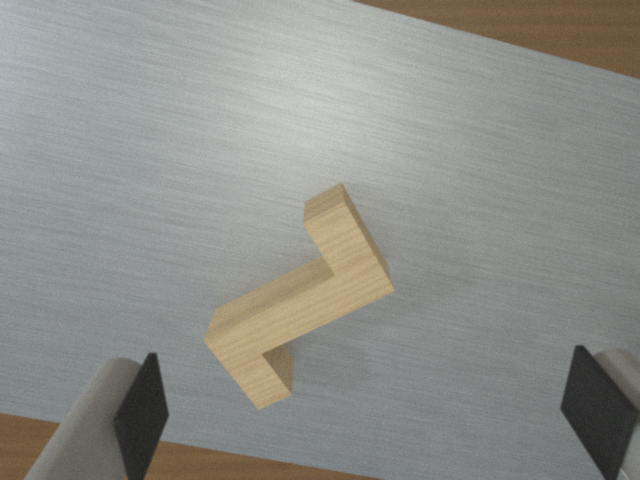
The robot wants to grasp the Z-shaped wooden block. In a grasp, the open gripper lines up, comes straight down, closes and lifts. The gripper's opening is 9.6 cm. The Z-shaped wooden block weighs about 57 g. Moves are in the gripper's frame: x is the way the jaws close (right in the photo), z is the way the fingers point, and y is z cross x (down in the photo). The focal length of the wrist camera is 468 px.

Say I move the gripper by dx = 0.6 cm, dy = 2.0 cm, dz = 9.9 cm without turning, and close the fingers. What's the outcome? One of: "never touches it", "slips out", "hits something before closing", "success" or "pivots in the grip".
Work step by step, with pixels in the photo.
Open fingertips: (252, 267) and (465, 263)
Their height above the table: 3.4 cm
Way in: clear.
Between the pads: nothing. They close 0.5 cm short of it.
Answer: never touches it

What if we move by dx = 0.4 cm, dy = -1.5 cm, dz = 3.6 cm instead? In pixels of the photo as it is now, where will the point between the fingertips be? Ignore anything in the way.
(368, 258)

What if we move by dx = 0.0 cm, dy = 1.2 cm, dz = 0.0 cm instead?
(363, 420)
